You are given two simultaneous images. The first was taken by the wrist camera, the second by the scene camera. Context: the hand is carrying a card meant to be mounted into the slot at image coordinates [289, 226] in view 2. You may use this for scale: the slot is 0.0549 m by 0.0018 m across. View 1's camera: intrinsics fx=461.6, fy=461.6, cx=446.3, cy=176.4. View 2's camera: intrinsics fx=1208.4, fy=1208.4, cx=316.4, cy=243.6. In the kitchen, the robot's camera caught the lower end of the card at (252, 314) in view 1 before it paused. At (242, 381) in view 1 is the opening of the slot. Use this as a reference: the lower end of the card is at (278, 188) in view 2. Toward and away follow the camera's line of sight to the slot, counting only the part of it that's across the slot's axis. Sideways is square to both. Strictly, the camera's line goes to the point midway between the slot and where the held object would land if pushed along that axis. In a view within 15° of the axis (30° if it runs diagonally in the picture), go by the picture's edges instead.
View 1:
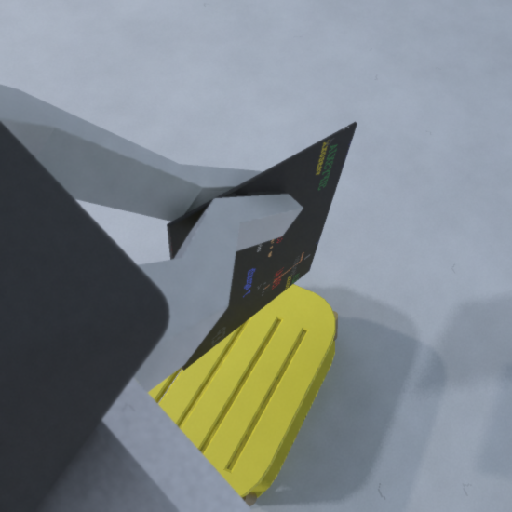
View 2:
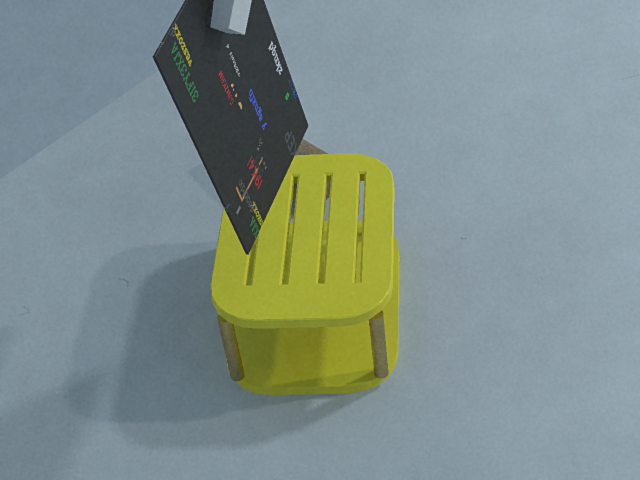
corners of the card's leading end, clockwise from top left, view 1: (186, 365), (305, 271), (306, 273), (187, 367)
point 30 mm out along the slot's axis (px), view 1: (229, 362)
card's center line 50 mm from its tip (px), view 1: (264, 243)
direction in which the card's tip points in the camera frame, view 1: [-0.36, 0.62, 0.69]
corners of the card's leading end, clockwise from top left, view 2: (304, 128), (307, 129), (250, 251), (247, 251)
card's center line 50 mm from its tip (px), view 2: (233, 79)
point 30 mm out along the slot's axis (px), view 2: (279, 161)
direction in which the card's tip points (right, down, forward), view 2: [0.23, 0.60, 0.77]
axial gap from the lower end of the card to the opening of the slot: 32.6 mm
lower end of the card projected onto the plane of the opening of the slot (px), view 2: (290, 260)
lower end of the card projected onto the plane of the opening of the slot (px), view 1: (263, 340)

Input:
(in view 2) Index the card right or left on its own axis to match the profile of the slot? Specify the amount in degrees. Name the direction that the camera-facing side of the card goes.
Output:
right, 18.7°

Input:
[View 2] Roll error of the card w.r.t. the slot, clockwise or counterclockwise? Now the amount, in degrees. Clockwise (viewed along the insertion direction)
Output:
clockwise, 18.7°

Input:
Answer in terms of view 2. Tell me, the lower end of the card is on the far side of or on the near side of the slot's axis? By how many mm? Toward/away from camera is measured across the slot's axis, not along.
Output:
near side, 16.6 mm

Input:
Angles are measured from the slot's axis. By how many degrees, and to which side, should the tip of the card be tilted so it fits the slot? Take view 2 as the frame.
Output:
8.9° to the left

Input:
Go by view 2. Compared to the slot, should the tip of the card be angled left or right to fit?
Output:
Left.

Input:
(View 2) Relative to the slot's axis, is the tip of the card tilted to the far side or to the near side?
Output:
far side

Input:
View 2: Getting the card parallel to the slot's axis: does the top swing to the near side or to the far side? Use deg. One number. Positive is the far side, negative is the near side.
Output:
+7.0

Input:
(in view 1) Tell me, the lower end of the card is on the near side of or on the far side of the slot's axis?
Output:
far side

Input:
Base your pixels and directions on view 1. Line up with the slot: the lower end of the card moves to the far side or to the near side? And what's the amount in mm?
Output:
near side, 10.2 mm
